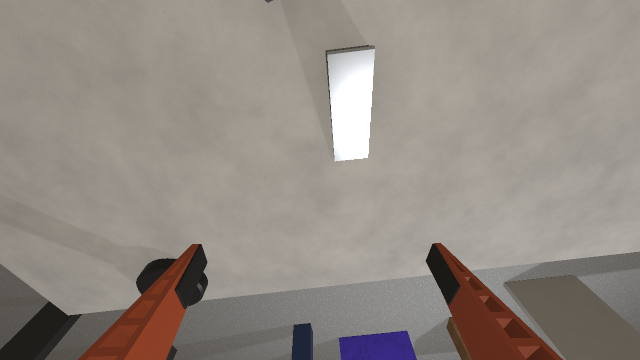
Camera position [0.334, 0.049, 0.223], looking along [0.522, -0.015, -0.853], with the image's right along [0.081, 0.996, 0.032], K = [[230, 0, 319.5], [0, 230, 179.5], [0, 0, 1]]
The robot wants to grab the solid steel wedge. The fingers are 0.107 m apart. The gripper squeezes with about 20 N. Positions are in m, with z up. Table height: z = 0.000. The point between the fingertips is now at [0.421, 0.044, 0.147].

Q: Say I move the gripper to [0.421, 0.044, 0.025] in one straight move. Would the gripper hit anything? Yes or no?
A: No
